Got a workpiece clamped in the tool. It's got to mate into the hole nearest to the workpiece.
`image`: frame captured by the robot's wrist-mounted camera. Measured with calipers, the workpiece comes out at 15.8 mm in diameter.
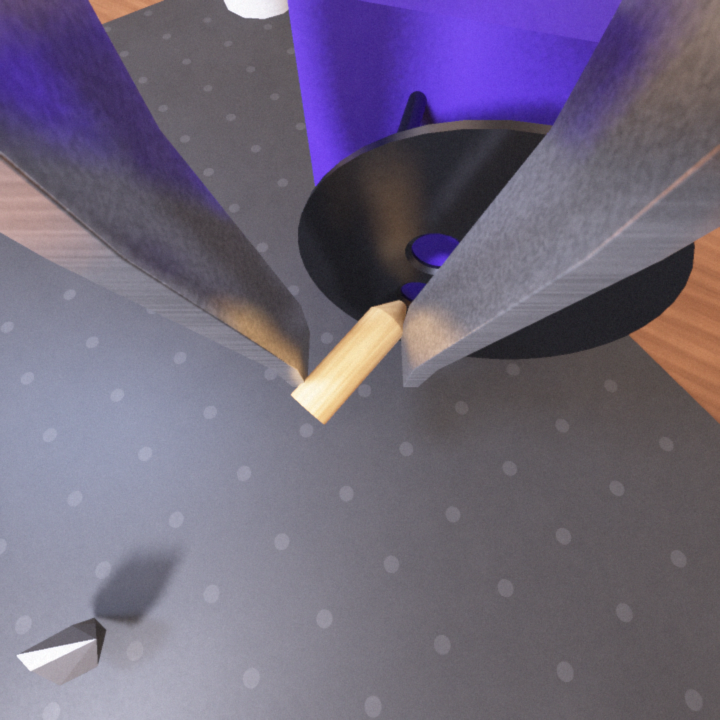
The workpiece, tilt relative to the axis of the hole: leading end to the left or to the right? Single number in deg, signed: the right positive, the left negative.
24.8
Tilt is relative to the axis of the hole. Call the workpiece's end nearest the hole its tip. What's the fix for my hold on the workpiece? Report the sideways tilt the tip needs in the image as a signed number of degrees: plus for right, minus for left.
-24.8°
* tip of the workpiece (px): (402, 304)
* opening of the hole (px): (420, 297)
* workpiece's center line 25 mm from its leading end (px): (359, 352)
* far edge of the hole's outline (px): (417, 307)
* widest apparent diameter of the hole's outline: 43 px
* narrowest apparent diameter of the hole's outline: 22 px
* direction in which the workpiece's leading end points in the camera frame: [0.66, -0.73, 0.19]
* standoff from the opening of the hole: 5.2 mm
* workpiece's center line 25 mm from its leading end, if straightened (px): (385, 365)
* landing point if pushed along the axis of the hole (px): (405, 293)
